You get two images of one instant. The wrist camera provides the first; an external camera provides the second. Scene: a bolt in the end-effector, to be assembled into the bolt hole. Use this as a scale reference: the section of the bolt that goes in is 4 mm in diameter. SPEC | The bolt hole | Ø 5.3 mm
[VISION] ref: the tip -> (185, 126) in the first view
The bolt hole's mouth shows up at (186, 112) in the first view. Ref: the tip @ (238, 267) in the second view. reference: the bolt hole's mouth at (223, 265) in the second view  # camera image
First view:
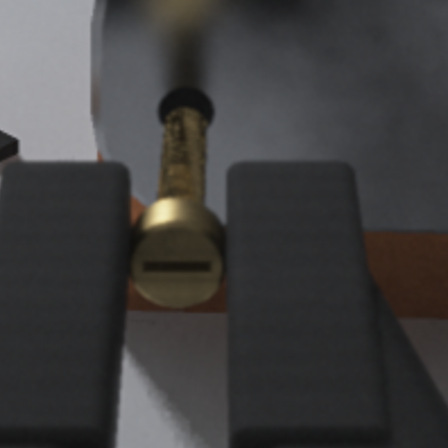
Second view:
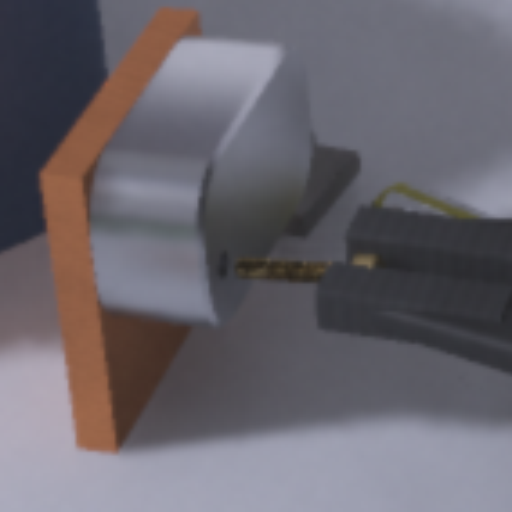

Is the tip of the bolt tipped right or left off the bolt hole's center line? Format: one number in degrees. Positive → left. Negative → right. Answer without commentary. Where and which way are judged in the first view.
-1.3
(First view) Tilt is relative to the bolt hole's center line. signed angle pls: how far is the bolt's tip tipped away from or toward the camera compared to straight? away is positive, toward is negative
+3.8°
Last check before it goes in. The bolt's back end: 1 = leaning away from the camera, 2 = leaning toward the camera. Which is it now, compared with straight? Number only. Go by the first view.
2
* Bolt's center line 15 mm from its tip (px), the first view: (181, 202)
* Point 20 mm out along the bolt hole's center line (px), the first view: (184, 227)
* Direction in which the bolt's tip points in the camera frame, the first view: [0.01, -0.38, 0.92]
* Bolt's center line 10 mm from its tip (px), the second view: (292, 271)
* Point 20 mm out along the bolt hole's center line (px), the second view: (333, 278)
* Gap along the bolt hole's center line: 2.8 mm
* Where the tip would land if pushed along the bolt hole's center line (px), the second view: (223, 265)
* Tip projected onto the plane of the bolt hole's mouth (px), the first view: (186, 112)
